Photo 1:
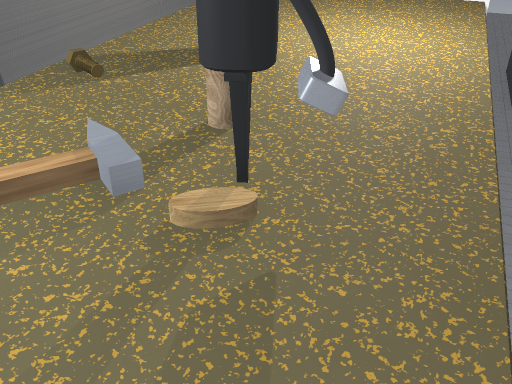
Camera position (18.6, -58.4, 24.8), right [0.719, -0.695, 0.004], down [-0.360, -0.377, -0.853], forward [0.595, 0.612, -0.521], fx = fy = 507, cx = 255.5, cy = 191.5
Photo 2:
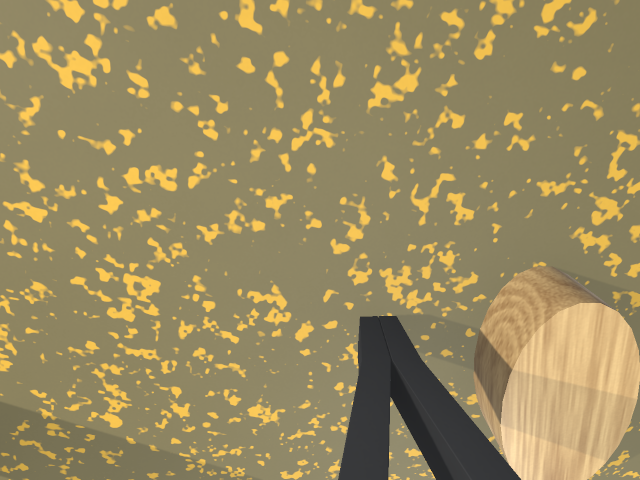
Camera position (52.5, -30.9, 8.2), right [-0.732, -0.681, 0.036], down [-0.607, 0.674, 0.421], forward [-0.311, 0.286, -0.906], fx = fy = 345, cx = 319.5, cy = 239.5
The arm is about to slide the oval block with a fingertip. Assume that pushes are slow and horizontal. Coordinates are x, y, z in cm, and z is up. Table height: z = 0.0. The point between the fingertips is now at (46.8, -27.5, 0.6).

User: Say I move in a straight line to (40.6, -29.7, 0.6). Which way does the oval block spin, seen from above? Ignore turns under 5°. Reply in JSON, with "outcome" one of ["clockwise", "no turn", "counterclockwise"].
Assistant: {"outcome": "no turn"}

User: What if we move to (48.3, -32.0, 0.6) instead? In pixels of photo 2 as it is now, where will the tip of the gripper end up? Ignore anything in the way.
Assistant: (475, 178)
